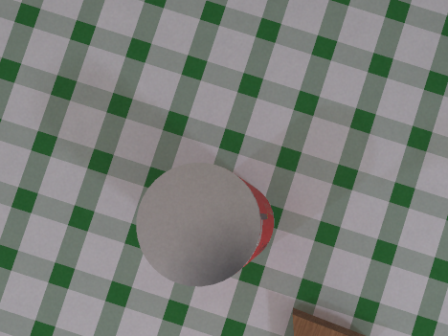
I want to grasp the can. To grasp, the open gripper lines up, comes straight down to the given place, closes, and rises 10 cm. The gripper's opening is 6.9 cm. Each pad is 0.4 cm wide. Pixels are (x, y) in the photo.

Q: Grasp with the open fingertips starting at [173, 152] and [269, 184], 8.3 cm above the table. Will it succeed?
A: No
